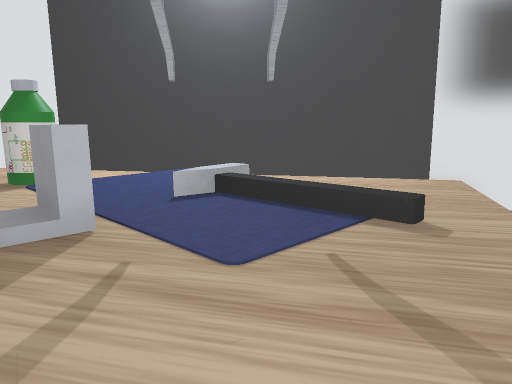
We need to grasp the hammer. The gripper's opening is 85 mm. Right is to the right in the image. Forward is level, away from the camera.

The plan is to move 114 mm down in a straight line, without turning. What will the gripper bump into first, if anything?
The hammer
